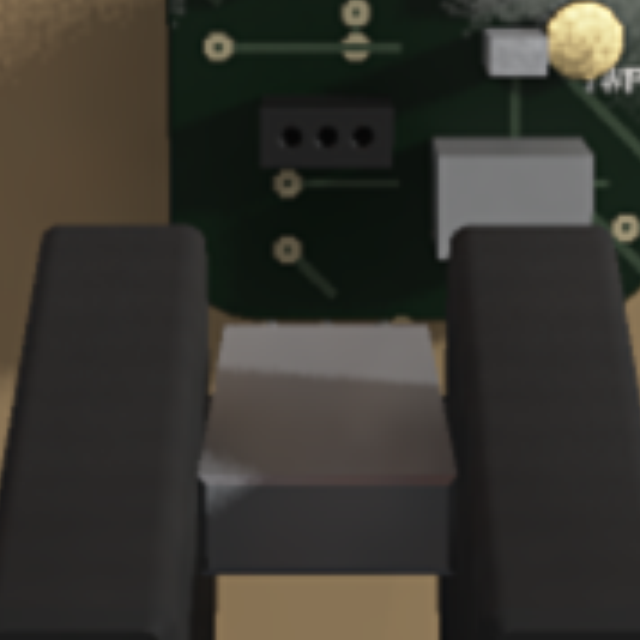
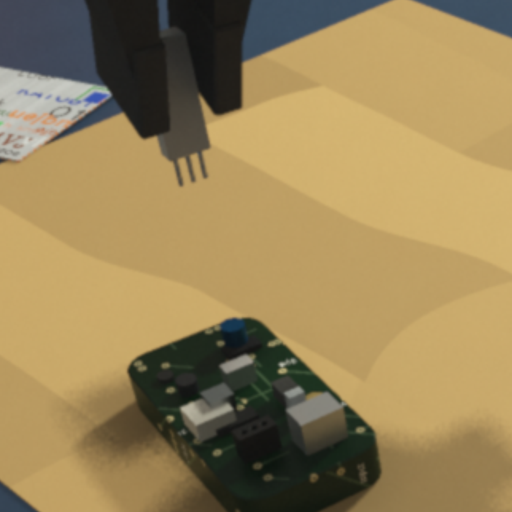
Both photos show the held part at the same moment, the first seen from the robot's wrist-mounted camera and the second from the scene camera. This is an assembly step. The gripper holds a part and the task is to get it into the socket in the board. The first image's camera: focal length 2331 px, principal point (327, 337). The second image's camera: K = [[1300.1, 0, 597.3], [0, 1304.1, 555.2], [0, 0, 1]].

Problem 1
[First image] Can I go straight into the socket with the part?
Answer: Yes. It's lined up and straight, so slide it straight in.
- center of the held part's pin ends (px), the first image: (326, 332)
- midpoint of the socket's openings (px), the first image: (327, 137)
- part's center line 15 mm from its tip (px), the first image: (326, 419)
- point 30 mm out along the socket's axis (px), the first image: (326, 212)
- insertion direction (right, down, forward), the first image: [0.00, -0.23, 0.97]
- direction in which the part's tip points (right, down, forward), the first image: [0.00, -0.23, 0.97]
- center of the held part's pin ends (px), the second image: (193, 181)
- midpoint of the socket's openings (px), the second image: (254, 427)
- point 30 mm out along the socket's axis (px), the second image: (227, 317)
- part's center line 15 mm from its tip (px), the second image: (175, 107)
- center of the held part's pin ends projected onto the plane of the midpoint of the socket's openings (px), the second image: (253, 427)
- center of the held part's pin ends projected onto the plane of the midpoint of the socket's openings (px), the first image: (326, 135)
